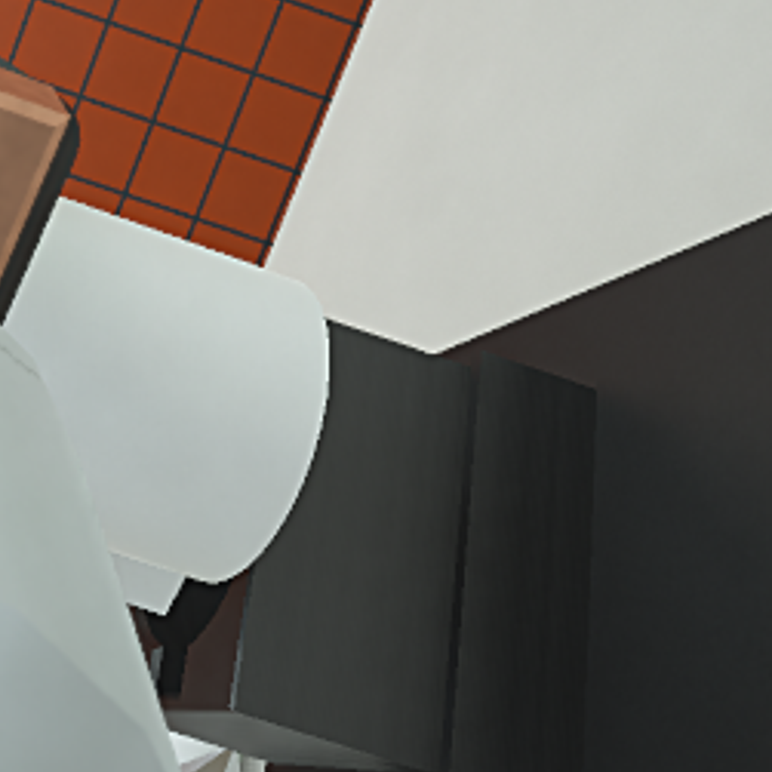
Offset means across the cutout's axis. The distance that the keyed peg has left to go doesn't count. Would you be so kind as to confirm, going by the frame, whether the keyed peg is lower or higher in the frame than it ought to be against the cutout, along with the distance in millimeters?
Higher, 13.0 mm
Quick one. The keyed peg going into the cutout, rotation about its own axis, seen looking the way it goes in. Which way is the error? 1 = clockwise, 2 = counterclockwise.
1
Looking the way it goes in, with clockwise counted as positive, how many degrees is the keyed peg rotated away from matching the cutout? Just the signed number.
+42
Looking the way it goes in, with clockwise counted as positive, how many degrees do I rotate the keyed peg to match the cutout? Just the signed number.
-42
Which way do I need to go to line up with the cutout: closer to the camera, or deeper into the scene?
Deeper into the scene.
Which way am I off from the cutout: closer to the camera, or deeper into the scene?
Closer to the camera.
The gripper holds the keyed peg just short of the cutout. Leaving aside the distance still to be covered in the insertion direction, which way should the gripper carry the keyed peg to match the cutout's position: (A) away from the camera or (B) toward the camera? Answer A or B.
A
